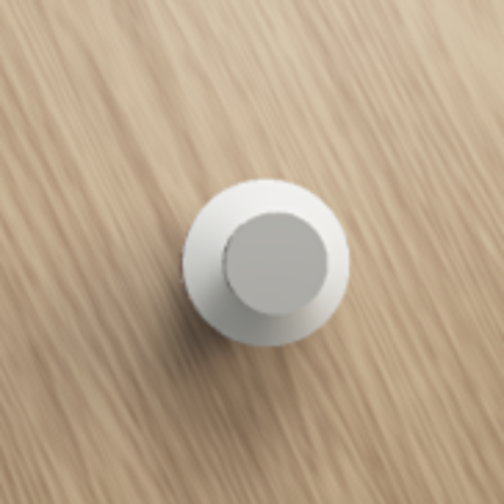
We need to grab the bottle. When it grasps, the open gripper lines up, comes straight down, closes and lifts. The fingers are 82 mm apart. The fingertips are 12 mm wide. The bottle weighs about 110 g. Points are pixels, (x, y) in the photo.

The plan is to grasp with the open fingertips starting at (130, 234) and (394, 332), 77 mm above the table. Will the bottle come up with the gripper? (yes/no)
yes
